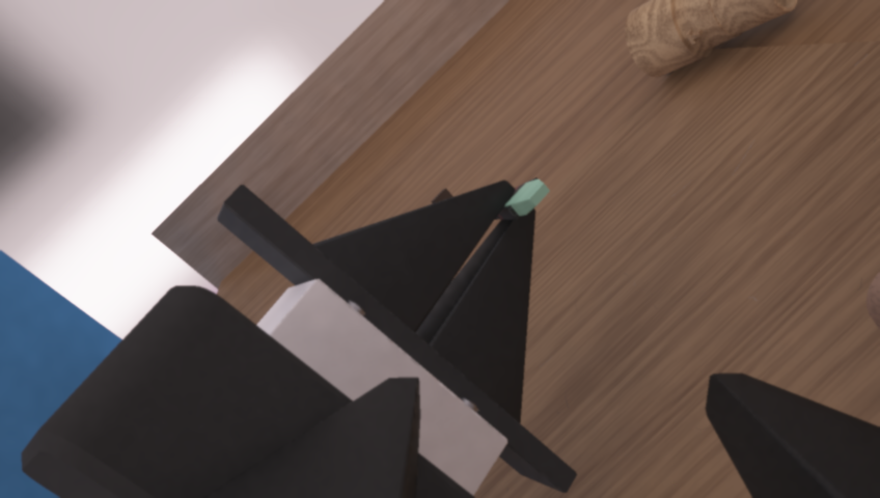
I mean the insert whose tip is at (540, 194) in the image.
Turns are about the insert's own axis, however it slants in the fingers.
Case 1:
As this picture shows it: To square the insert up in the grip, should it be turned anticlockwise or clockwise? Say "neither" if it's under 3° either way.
Anticlockwise
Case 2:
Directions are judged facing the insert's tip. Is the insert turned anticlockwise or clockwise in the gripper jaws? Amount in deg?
Clockwise, 5°
